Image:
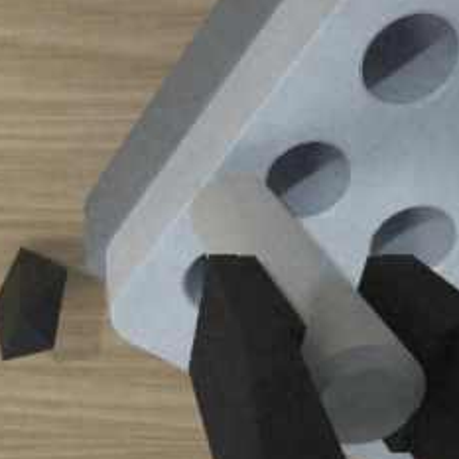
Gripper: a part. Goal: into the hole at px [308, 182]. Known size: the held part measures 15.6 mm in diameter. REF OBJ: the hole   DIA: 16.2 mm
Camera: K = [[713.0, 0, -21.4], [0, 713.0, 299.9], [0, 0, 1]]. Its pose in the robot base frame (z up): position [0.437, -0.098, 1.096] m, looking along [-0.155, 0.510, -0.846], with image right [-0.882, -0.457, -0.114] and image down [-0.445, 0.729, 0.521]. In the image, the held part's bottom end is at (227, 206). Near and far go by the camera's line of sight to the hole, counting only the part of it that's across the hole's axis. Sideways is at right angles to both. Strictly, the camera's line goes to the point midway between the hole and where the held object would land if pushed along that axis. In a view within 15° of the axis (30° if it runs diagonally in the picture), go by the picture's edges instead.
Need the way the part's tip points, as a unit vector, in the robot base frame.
[0.05, 0.06, -1.00]
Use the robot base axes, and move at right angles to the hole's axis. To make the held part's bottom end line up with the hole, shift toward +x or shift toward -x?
-x
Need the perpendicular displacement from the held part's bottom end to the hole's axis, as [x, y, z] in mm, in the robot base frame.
[-13.3, -10.2, 0.0]
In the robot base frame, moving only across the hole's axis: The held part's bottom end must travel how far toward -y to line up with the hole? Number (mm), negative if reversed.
+10.2
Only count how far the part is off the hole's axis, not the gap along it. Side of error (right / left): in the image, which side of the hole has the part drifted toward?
Left
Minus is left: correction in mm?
14.9 mm
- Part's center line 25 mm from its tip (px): (267, 264)
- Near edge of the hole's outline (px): (291, 150)
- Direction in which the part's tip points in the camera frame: [0.04, -0.50, 0.87]
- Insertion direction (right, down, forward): [0.11, -0.52, 0.85]
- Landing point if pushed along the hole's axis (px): (221, 192)
